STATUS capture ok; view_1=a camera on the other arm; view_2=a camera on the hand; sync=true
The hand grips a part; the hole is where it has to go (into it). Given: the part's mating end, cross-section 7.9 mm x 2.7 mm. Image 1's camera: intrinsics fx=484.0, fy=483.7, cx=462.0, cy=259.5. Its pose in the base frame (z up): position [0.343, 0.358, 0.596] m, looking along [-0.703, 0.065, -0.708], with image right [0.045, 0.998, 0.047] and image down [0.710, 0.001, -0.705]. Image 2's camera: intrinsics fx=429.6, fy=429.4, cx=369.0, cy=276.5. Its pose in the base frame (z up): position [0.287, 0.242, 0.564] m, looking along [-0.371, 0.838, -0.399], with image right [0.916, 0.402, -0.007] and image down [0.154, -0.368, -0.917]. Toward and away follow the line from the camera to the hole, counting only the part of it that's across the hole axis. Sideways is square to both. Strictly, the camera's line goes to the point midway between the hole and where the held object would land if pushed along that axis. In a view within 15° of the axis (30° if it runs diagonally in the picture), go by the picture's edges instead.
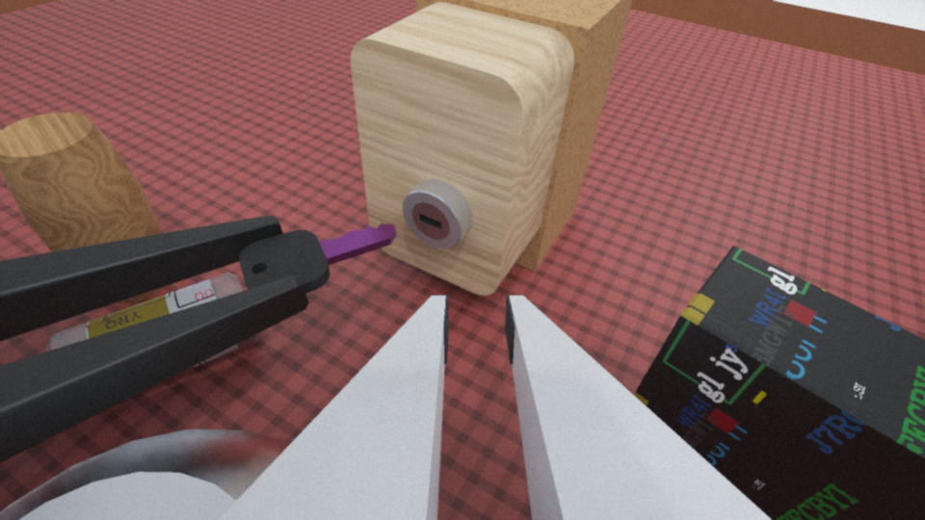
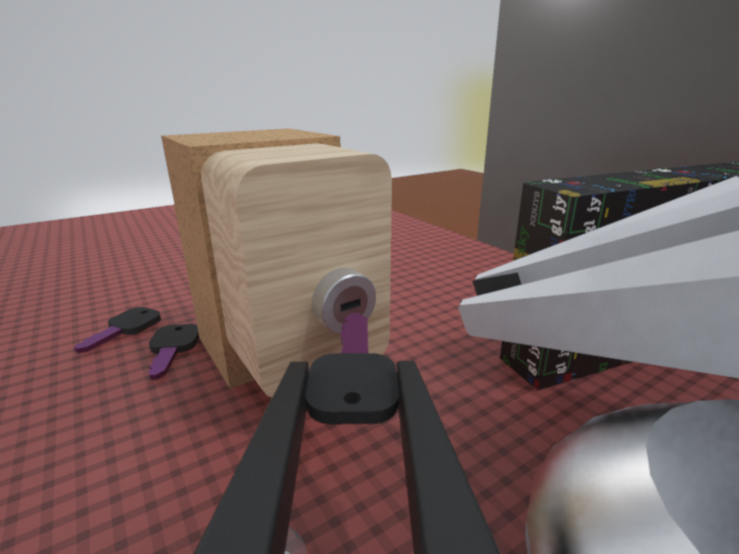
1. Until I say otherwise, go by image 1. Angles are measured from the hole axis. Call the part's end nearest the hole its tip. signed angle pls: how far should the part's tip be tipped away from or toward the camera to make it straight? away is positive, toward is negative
+21.5°
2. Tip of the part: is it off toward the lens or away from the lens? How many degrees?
Toward the lens, 21.5°
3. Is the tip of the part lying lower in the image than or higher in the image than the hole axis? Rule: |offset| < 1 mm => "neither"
higher
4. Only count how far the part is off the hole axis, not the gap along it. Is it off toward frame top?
Yes
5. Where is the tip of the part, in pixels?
[394, 229]
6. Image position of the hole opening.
[430, 221]
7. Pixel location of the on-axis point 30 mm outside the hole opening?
[371, 282]
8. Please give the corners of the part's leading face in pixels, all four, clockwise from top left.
[392, 224], [395, 229], [396, 235], [393, 230]
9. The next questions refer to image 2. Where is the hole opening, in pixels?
[350, 305]
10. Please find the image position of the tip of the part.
[354, 316]
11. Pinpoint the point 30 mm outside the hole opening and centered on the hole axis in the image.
[406, 344]
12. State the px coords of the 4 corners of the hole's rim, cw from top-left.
[340, 304], [360, 298], [360, 305], [340, 312]
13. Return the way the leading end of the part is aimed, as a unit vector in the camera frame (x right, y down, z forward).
[-0.02, -0.43, 0.90]
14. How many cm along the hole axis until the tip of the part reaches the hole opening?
1.12 cm
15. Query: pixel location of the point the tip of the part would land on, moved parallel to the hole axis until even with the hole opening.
[336, 303]
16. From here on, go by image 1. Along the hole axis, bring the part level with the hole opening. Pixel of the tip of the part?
[415, 209]
